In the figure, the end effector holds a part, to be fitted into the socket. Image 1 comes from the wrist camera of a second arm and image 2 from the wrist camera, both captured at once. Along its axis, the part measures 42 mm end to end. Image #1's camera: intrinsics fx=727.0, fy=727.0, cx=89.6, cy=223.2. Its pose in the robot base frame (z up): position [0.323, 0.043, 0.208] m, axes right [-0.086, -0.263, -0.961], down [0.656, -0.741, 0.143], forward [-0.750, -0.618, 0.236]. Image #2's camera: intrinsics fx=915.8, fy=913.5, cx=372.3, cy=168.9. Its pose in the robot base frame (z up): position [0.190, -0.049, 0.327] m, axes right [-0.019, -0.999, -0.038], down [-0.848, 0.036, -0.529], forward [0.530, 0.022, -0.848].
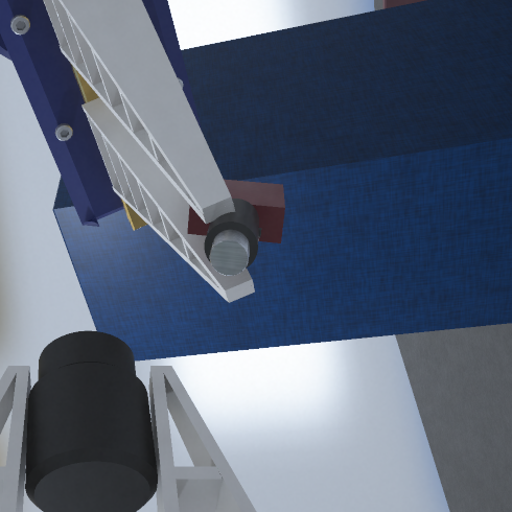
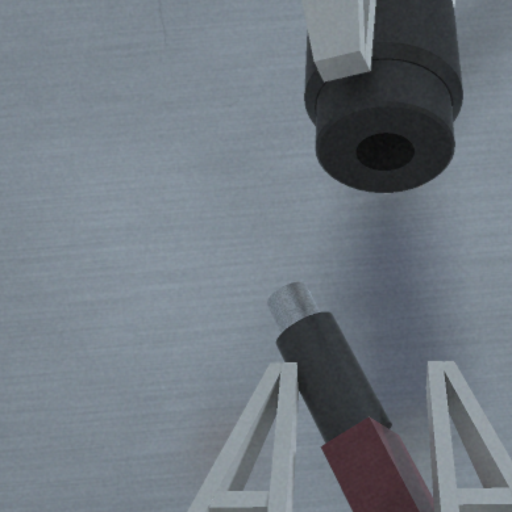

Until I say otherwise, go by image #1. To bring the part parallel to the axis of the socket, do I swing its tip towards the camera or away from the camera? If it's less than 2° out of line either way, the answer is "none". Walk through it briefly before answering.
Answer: Tip at [228, 258]
30 mm back along its center line: [237, 210]
If it were straight, that would be at [198, 148]
The difference has a component of 55.4 px away from the camera
At about 4.28 px/mm, that's 55.4 / 4.28 = 12.9 mm
Its back end leans asin(12.9 / 30) = 25° that way, so its tip points towards the camera
Final answer: away
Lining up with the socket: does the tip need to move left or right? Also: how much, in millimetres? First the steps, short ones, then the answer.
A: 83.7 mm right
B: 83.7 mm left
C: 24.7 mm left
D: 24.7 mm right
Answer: Tip at [228, 258], socket at [86, 361]
Gap along the axis ≈ 2.0 mm
Pushed straight in, it lands at [231, 267]
Its miss has a component of 156.7 px right
Scale that way ≈ 6.35 px/mm
Offset = 156.7 / 6.35 = 24.7 mm
Final answer: C
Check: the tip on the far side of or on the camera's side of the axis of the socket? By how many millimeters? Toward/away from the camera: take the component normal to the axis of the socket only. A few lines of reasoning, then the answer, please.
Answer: Image #1: tip at [228, 258], socket at [86, 361]
Image #2: tip at [286, 293], socket at [385, 152]
Let g be the gap along the axis, d the offset away from image #1's camera, and s the offset to the right in image #1
s ≈ 24.7 mm
In image #1 it looks 14.4 mm out along the axis: 0.77 g - 0.64 d + 0.08 s = 14.4
In image #2 it looks -13.9 mm across the axis (right is positive): 0.99 d + 0.12 s = -13.9
Solving: g = 2.0 mm, d = -17.0 mm
Final answer: camera's side, 17.0 mm
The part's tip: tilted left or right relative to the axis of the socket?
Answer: left
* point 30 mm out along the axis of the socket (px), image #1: [81, 243]
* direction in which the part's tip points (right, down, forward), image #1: [-0.23, 0.26, -0.94]
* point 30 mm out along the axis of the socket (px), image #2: [392, 397]
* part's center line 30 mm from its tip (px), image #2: [392, 498]
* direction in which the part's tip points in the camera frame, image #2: [-0.47, -0.76, 0.45]
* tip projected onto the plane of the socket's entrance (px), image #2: [286, 281]
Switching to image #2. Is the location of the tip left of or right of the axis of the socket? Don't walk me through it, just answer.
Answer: left
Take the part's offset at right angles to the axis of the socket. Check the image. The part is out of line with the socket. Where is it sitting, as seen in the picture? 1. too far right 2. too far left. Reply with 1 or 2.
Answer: 2
